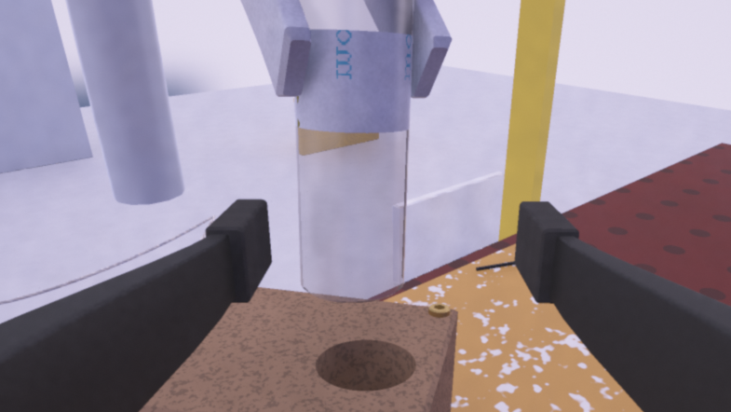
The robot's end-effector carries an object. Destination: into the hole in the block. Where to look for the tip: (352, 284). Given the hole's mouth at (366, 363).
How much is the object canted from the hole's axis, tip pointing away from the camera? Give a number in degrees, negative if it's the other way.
0
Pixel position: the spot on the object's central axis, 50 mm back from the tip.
(352, 68)
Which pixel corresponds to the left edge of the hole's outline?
(315, 363)
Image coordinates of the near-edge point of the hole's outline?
(366, 391)
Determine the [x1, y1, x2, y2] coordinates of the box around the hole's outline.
[315, 339, 415, 390]
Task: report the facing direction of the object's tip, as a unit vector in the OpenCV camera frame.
[-0.04, 0.94, 0.34]
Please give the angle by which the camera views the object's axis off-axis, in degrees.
68°
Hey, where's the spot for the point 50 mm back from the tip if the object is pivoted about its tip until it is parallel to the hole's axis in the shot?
(352, 68)
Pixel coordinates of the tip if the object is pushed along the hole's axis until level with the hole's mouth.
(352, 364)
